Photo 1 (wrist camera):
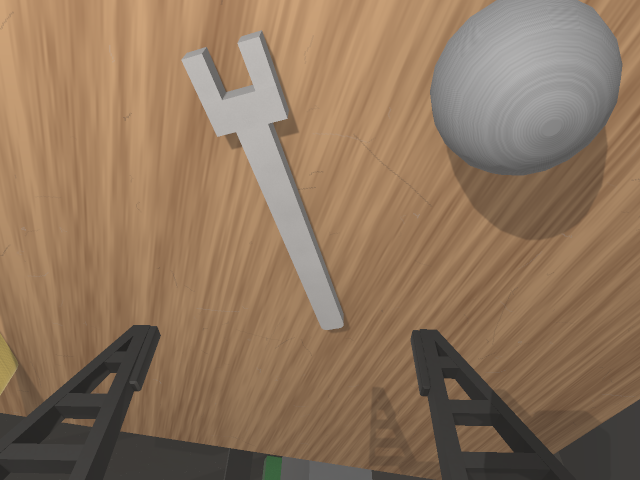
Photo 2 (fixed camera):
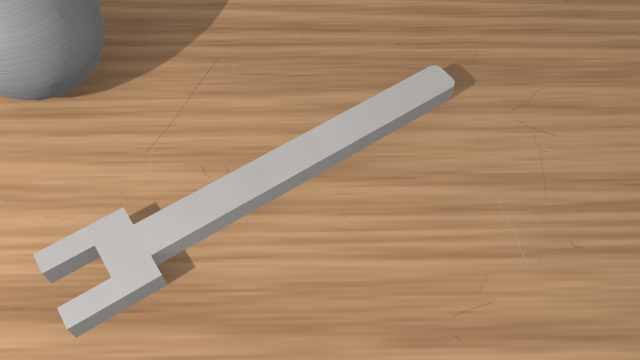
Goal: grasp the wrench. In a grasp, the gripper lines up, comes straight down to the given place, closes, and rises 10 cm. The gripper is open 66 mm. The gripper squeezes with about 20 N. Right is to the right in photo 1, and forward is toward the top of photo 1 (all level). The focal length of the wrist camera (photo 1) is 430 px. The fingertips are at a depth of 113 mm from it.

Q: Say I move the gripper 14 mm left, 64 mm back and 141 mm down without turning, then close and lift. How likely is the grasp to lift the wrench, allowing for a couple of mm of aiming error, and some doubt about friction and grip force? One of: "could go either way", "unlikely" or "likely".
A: could go either way
